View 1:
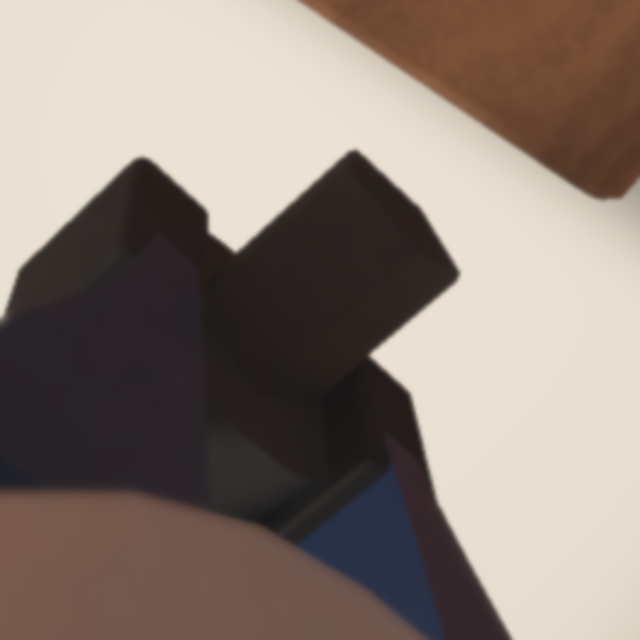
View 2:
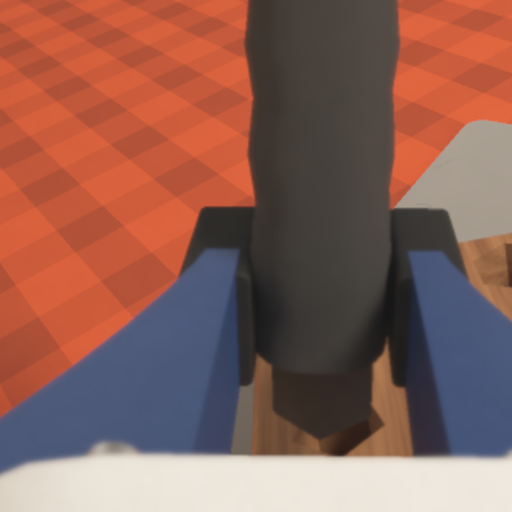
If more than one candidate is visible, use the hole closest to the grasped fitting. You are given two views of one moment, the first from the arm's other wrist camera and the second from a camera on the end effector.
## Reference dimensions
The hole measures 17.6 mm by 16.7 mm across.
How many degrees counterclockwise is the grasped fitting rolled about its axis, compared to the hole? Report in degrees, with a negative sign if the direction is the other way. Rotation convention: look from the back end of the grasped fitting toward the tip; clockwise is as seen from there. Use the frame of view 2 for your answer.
-7
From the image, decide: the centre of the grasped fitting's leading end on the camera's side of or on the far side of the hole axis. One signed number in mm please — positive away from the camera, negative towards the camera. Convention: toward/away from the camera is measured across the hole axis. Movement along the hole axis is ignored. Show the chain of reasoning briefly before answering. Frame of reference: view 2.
View 2: tip at (322, 405), hole at (337, 422)
View 1: tip at (401, 209), hole at (456, 78)
Let g be the gap along the axis, d the offset away from view 2's camera, and s the offset to the right in view 2
s ≈ -1.9 mm
In view 2 it looks 3.2 mm out along the axis: 0.75 g + 0.66 d + 0.01 s = 3.2
In view 1 it looks 13.1 mm out along the axis: 0.99 g - 0.15 d + 0.03 s = 13.1
Solving: g = 12.0 mm, d = -8.7 mm
=> -8.7
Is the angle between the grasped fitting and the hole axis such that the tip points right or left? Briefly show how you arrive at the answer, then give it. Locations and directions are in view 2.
Tip at (322, 405)
50 mm back along its center line: (325, 136)
If it were straight, that would be at (262, 143)
The difference has a component of 63.7 px right
At about 6.7 px/mm, that's 63.7 / 6.7 = 9.5 mm
Its back end leans asin(9.5 / 50) = 11° that way, so its tip points left
=> left
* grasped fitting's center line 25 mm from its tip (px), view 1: (218, 368)
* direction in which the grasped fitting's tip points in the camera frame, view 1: [0.70, -0.66, -0.27]
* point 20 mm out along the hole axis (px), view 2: (318, 336)
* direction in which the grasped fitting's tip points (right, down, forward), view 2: [-0.01, 0.93, 0.37]
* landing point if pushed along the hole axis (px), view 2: (335, 458)
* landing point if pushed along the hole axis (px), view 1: (478, 111)
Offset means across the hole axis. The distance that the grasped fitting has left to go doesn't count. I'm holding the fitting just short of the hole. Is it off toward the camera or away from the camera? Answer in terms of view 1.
It's off toward the camera.
